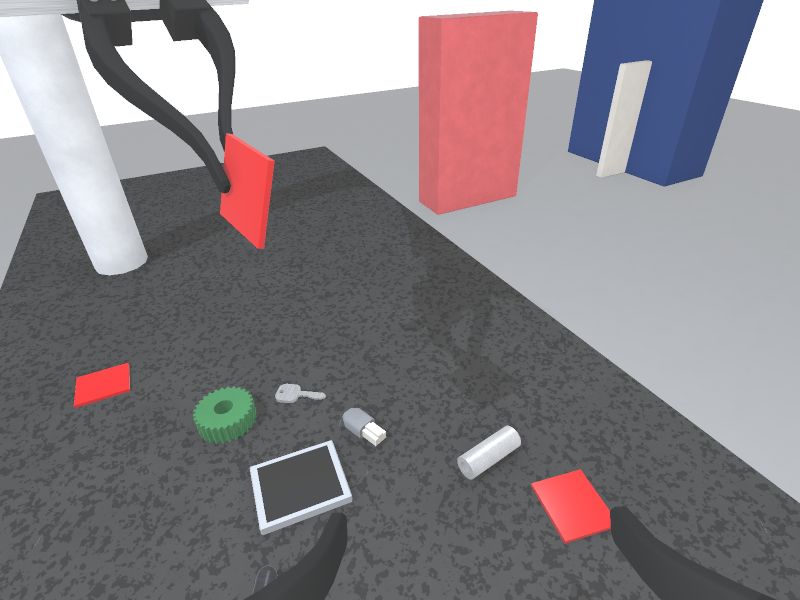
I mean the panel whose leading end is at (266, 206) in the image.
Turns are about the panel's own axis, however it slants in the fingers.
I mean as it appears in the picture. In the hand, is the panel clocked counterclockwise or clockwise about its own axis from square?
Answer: clockwise
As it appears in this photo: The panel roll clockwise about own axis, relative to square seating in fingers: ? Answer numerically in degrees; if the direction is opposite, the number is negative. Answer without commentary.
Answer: 16.6
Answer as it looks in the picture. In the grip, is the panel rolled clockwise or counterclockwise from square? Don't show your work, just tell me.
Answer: clockwise
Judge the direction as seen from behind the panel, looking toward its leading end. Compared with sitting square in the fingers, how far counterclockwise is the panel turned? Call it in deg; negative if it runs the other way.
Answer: 16.6
